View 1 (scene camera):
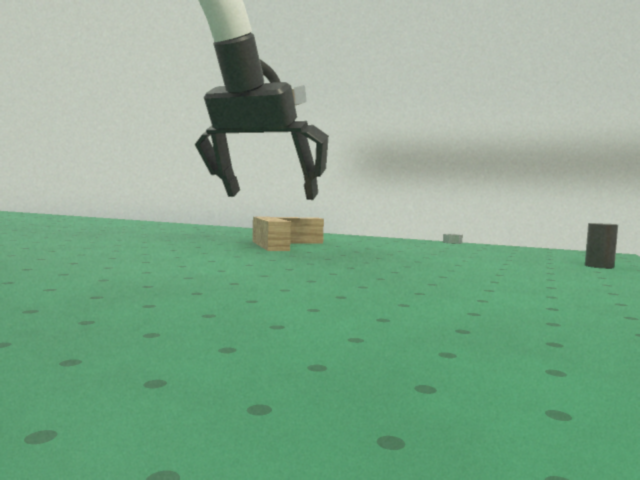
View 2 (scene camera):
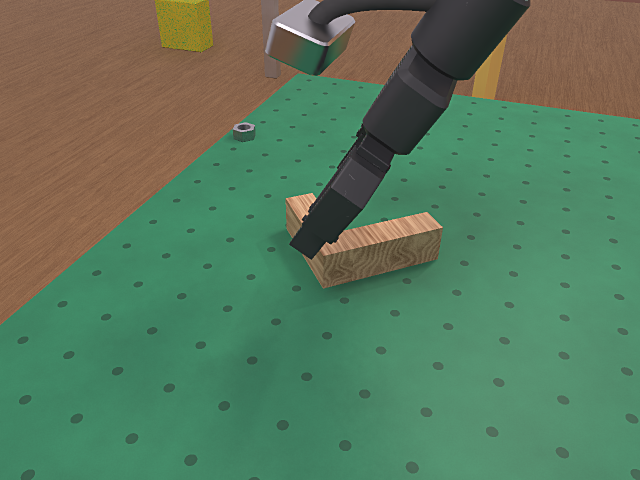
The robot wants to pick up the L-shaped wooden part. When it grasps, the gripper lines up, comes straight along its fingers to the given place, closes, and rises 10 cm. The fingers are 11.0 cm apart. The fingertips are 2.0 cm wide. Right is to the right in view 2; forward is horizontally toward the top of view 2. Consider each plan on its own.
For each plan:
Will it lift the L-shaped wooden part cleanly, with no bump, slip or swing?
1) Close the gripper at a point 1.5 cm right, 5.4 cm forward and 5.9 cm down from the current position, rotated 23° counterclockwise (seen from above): No
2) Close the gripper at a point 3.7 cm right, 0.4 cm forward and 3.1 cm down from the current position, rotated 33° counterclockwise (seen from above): Yes
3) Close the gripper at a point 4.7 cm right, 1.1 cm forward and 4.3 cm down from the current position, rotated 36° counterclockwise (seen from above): Yes
